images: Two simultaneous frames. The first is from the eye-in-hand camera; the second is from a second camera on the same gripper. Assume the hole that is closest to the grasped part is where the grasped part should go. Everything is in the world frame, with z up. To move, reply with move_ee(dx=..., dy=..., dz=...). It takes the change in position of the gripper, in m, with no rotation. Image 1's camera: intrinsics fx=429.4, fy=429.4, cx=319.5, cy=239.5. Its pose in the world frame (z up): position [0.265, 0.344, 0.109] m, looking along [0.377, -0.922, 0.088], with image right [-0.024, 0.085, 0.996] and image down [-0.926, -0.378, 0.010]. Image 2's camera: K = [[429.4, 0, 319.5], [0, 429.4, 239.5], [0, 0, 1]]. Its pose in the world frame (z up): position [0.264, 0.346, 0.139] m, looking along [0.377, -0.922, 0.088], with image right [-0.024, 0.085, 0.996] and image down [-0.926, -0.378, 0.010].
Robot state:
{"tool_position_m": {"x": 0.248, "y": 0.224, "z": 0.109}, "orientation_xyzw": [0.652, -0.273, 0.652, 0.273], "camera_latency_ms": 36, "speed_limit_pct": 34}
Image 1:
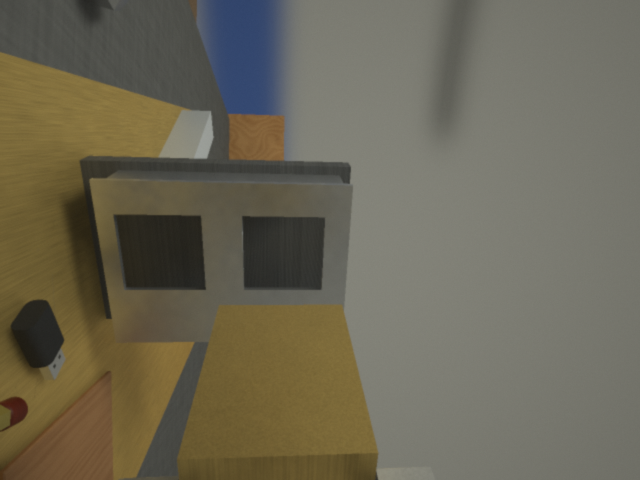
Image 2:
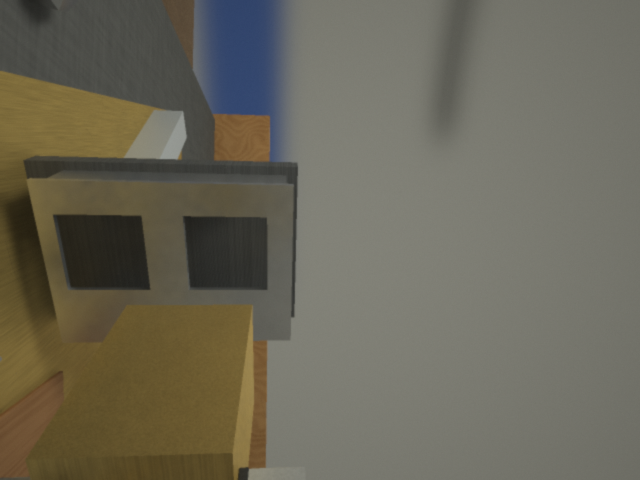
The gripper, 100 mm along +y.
move_ee(dx=0.000, dy=0.100, dz=0.000)
